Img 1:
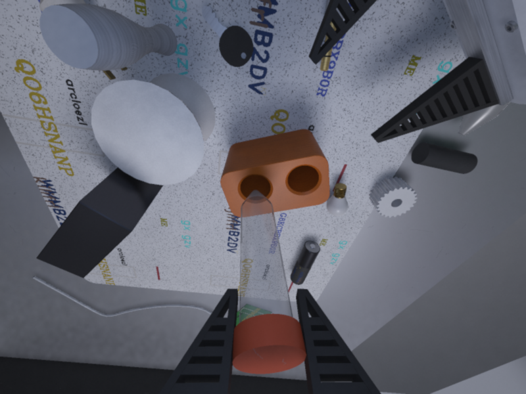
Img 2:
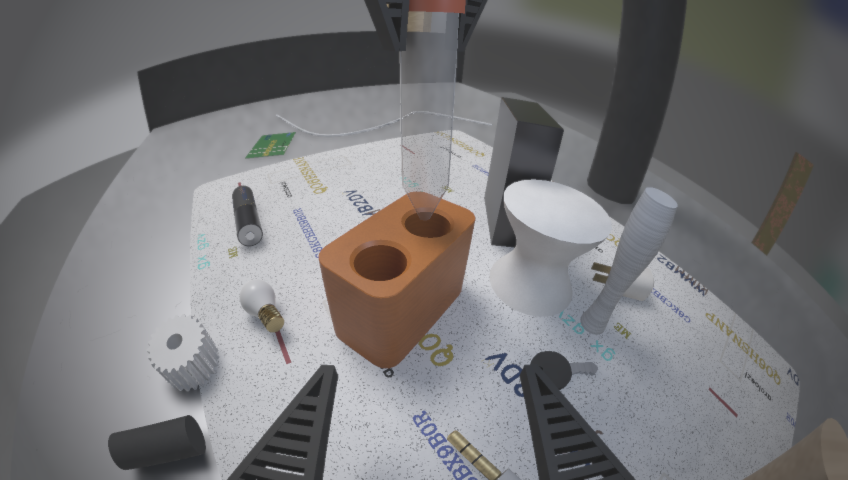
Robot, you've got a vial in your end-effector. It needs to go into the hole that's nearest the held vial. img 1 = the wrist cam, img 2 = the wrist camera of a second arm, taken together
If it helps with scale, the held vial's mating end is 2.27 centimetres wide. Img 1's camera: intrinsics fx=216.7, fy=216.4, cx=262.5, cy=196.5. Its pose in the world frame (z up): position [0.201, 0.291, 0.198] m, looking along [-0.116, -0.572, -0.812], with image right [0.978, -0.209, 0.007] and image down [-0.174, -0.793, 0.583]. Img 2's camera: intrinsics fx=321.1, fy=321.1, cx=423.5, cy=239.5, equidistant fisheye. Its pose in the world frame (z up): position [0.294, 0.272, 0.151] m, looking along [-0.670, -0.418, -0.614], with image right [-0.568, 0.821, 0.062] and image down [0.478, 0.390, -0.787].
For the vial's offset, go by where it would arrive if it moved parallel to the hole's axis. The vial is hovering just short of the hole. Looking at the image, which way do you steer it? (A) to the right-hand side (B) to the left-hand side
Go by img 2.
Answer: A
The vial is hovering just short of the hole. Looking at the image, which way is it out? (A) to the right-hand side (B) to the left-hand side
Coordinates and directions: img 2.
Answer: B
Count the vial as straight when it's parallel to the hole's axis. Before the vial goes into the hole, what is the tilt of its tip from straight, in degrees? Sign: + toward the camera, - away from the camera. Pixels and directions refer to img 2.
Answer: -3°
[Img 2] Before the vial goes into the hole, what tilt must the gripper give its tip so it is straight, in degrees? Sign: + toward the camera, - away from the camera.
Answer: +3°
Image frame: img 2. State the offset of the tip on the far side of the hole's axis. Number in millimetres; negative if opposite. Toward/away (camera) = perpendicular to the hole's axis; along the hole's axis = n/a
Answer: 1.6
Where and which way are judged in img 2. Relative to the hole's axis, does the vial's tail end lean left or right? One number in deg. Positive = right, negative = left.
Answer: -2
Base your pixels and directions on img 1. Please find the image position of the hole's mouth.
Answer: [255, 189]
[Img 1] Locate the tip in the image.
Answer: [255, 193]
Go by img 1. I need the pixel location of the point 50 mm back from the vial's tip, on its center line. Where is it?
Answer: [259, 240]
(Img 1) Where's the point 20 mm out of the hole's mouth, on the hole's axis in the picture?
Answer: [254, 205]
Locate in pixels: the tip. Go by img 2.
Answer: [424, 217]
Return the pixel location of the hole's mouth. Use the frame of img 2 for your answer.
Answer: [427, 221]
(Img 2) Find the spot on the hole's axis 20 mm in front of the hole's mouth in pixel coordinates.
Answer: [430, 187]
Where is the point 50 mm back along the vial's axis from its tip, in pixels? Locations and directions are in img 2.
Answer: [426, 126]
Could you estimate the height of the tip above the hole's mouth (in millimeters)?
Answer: 1.4 mm
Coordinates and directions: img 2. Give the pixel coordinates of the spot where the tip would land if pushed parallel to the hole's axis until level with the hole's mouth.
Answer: [424, 219]
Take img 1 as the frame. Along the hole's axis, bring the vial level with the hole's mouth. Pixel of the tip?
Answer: [255, 191]
